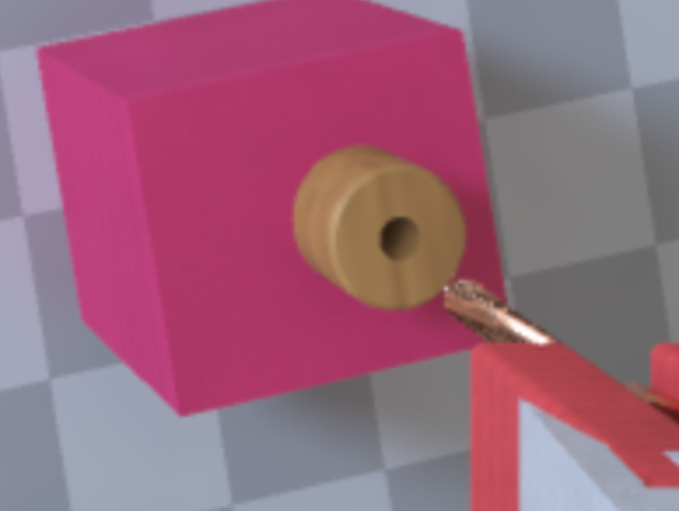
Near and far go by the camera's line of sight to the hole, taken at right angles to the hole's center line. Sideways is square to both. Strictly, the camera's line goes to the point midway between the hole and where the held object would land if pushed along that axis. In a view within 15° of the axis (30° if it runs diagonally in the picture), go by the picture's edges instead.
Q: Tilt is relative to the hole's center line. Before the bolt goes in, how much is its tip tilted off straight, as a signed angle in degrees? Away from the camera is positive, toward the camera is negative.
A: +6°
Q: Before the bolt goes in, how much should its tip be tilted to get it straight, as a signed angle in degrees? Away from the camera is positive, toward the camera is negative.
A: -6°
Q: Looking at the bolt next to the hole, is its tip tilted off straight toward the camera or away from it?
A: Its tip is tilted off away from the camera.
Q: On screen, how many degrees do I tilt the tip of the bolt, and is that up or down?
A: 3°, down
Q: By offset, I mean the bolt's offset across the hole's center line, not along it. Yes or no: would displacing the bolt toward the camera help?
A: Yes
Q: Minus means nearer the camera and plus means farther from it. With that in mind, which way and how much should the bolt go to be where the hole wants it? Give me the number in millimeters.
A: -2 mm
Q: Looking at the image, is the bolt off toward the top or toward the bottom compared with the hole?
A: It's off toward the bottom of the image.
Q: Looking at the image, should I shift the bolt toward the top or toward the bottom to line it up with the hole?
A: Shift it toward the top of the image.
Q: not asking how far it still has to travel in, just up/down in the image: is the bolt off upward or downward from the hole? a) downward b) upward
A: a
